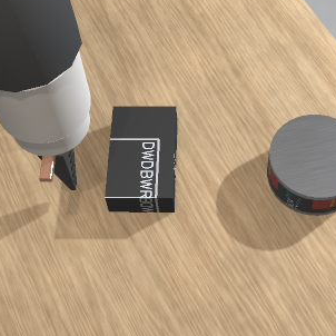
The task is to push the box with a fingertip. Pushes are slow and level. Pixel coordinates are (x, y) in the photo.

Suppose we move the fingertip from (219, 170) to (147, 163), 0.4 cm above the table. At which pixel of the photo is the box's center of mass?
(143, 158)

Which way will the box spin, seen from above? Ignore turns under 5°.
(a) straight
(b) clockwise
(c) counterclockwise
a
